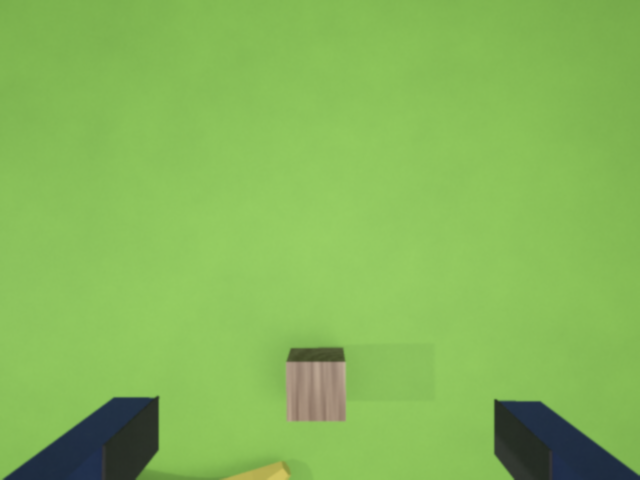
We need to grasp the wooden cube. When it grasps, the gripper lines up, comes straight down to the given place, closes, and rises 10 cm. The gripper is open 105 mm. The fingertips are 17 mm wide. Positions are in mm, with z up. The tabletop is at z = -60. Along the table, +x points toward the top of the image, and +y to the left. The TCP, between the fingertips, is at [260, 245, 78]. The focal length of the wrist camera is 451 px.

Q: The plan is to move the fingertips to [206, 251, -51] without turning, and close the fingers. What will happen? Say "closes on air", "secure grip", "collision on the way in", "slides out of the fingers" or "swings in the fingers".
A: closes on air

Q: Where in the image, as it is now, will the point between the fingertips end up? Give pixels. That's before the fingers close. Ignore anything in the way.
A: [315, 426]

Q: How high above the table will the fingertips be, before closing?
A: 9 mm
